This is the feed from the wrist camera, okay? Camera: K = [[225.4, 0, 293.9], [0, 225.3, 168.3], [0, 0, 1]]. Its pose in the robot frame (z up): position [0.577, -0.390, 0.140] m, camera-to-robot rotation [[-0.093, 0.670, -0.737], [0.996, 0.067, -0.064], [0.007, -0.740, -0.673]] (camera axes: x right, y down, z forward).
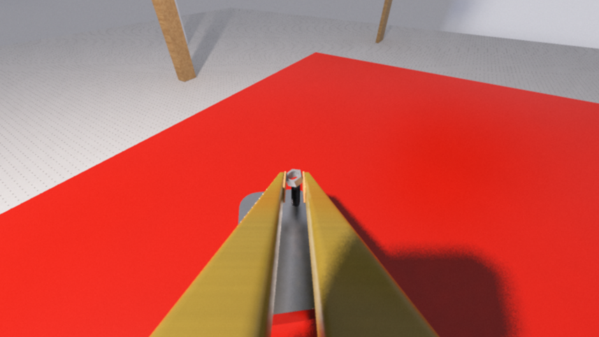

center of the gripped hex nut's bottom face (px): (295, 180)
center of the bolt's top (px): (295, 185)
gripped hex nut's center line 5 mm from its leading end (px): (293, 175)
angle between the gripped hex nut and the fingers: 68°
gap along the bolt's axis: 5.7 mm
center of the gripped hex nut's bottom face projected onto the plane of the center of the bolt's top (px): (295, 187)

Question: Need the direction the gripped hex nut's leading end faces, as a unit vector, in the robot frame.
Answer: [-0.05, 0.27, -0.96]

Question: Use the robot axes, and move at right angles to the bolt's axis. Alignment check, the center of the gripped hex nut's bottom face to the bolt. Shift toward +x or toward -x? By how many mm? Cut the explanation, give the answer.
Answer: -x, 1.5 mm

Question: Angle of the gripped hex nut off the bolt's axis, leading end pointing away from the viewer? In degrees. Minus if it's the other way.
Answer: 2

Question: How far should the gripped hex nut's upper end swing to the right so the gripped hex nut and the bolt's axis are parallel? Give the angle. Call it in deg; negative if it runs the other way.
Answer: 16

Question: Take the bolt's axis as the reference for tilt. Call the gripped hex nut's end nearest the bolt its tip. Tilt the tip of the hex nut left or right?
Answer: Left

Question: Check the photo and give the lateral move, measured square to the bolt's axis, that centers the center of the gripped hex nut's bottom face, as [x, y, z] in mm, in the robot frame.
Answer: [-1.5, 0.2, 0.0]

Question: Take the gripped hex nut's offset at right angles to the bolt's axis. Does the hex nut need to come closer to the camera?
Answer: No.

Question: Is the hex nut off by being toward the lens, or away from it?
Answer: Toward the lens, 1.4 mm.

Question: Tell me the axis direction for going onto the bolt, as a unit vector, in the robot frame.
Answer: [0.00, 0.00, -1.00]
